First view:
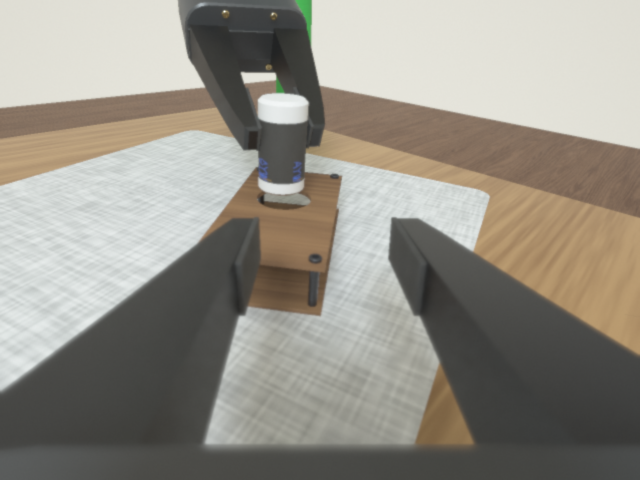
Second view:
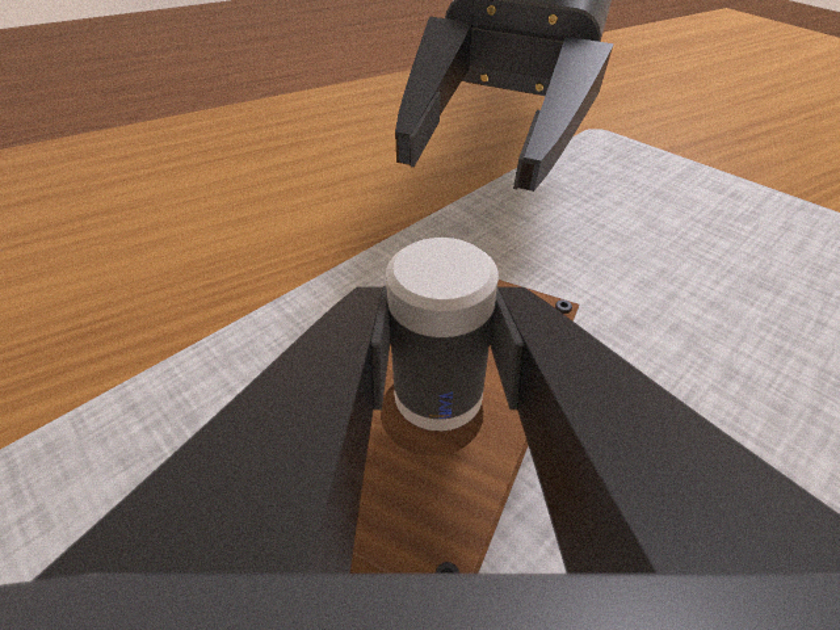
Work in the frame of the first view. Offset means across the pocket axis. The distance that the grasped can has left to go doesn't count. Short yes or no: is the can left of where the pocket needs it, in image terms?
Yes
